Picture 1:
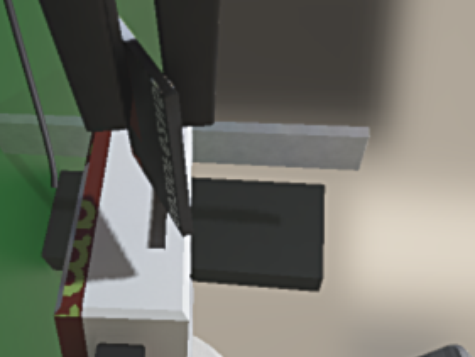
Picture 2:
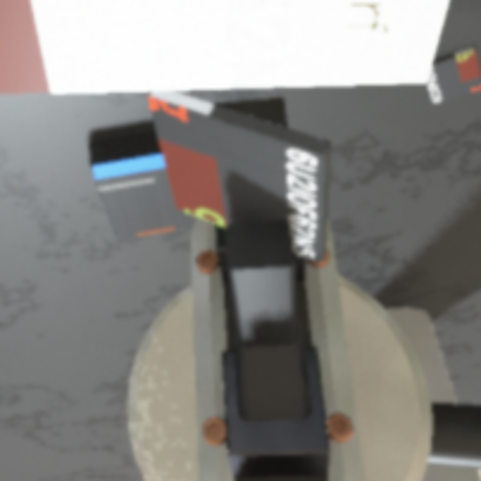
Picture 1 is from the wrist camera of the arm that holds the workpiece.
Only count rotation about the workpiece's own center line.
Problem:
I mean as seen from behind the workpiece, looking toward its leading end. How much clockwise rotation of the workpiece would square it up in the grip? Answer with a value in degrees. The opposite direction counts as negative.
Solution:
26
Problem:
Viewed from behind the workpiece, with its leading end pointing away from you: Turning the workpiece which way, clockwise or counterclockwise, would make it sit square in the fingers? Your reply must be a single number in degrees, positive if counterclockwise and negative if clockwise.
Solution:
-26
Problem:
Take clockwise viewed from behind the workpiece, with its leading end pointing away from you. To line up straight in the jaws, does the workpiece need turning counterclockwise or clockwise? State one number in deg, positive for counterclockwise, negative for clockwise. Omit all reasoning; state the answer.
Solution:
-26
